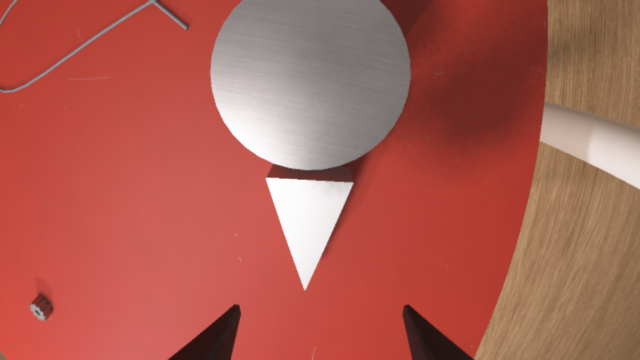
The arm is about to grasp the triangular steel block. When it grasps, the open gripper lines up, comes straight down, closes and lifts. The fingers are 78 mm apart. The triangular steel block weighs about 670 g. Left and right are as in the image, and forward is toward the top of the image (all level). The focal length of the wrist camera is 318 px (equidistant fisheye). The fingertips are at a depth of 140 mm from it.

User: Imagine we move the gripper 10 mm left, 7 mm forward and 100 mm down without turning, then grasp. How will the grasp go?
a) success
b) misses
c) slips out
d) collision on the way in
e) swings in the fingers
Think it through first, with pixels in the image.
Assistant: Open fingertips: (256, 207) and (361, 208)
Their height above the table: 15 mm
Way in: clear.
The fingers overlap it by 19 mm from their tips.
Width at the pads: 42 mm
Once gripped, the pads press on it about 15° from head-on.
Weight: about 670 g
Center of mass: (308, 211), 2 mm horizontally from the middle of where it's gripped
The pads can hold that.
Answer: a
